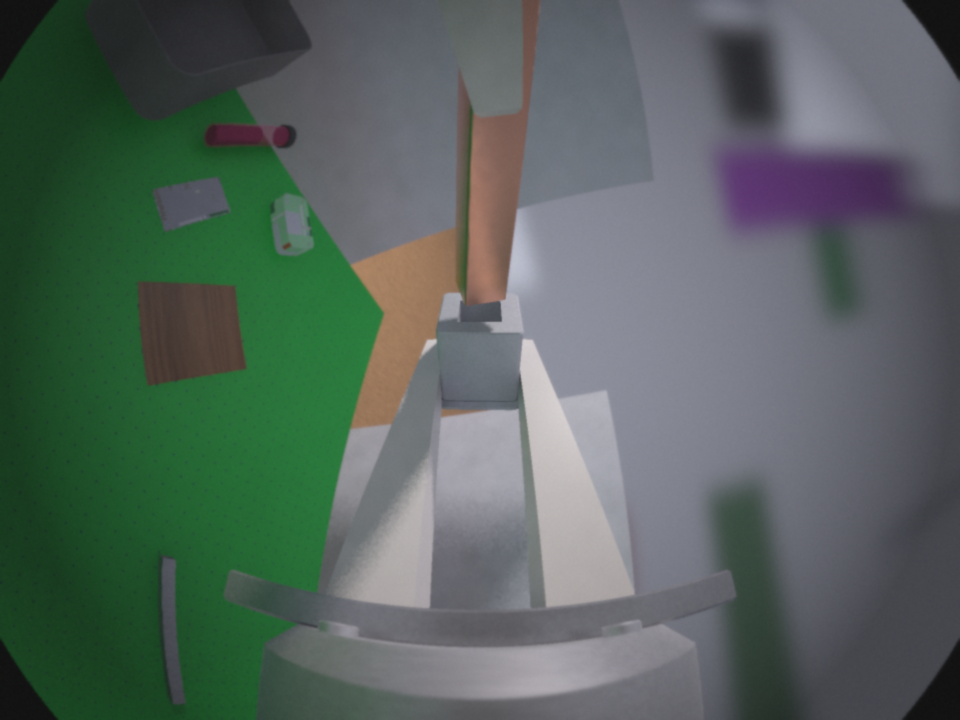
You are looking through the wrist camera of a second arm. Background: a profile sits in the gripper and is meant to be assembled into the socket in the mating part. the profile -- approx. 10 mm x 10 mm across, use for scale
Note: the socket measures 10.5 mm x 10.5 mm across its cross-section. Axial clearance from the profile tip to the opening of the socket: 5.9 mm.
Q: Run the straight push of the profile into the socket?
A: Not yet. Tilt the profile's rear end 3° left and 14° farther from the camera, pivoting on its tip. Twist it 17° clockwise, as seen from its rear end. Then slide it straight in.
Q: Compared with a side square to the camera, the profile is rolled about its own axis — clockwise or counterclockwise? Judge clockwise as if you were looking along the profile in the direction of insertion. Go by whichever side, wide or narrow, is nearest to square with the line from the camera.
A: Counterclockwise
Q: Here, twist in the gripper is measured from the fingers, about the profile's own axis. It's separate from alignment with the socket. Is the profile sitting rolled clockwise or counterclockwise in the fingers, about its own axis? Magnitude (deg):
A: Counterclockwise, 16°
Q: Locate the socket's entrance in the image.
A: (480, 310)
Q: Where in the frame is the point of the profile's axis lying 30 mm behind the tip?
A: (487, 169)
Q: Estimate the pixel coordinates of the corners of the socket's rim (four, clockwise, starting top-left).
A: (460, 300), (500, 300), (502, 322), (457, 321)
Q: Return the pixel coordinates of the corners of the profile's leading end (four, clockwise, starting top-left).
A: (454, 279), (493, 274), (506, 299), (464, 306)
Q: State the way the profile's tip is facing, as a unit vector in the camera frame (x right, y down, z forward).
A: [-0.05, 0.62, 0.78]
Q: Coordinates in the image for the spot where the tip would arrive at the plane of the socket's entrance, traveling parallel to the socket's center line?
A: (480, 310)
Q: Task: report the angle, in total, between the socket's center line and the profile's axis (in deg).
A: 14°
